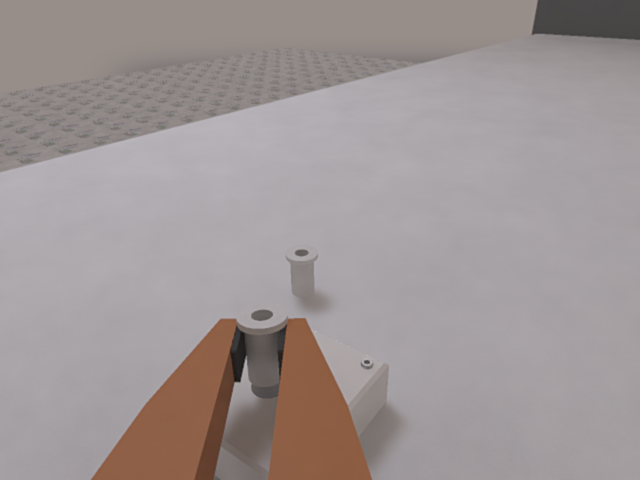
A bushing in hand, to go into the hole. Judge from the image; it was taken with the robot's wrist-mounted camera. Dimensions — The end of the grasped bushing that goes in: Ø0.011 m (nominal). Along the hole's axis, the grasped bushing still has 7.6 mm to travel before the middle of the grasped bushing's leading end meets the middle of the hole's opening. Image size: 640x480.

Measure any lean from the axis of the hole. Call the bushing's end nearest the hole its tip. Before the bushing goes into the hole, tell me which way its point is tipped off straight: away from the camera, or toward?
Toward
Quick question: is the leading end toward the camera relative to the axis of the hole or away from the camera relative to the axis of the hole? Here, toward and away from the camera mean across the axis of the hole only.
Toward
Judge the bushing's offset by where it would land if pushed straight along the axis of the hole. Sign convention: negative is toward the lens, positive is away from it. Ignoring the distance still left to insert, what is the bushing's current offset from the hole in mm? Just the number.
-3.4
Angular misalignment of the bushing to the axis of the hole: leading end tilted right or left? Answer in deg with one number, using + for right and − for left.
-1
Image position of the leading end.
(266, 375)
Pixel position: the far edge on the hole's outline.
(267, 372)
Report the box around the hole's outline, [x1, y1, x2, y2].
[250, 372, 286, 398]
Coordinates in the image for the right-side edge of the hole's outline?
(286, 383)
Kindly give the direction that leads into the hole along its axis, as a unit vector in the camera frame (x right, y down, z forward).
[0.01, 0.88, 0.48]
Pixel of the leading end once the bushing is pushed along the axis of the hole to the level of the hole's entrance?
(268, 393)
